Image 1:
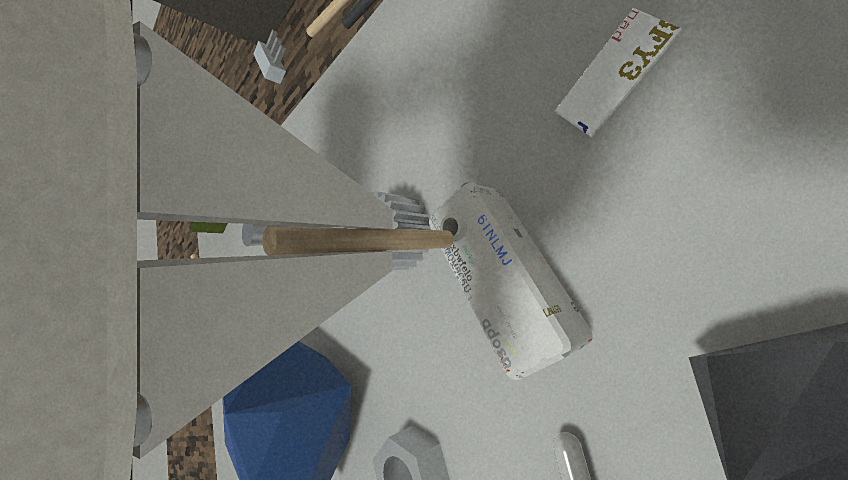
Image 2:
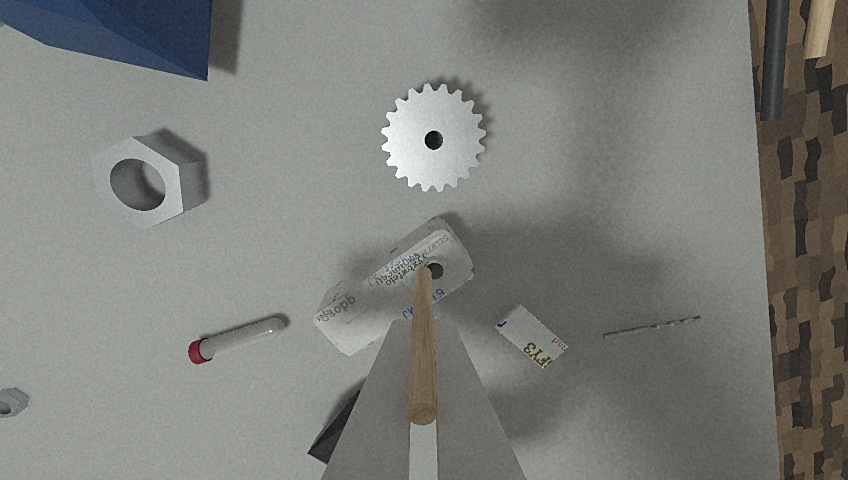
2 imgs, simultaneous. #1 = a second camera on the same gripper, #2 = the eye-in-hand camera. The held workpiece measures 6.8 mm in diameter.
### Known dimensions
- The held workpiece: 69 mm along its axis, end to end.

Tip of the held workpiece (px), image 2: (423, 274)
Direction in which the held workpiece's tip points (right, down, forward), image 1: [0.64, -0.01, 0.77]
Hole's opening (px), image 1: (450, 227)
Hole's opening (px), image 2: (434, 271)
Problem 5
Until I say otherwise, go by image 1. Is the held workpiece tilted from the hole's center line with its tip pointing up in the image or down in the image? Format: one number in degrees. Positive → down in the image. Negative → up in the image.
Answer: -2
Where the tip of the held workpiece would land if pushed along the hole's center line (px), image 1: (450, 239)
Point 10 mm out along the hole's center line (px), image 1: (433, 225)
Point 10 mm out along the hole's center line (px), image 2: (436, 281)
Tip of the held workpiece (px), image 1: (446, 239)
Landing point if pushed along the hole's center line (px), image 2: (422, 271)
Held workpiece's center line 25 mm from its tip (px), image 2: (422, 307)
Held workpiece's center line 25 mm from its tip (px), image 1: (400, 239)
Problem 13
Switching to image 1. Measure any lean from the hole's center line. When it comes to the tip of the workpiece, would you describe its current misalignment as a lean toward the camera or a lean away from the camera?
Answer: Away
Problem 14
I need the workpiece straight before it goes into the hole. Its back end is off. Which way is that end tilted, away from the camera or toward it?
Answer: Toward the camera.
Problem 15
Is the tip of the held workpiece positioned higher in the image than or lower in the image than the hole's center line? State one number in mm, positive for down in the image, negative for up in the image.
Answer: 4.7
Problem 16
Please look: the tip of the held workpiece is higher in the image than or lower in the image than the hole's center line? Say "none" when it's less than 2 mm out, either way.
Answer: Lower
